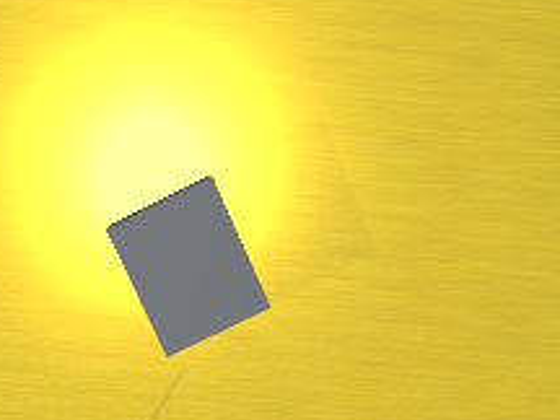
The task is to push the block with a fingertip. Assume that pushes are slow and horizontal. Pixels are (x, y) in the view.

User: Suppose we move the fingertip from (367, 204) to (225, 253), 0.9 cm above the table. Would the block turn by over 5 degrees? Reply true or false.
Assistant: false
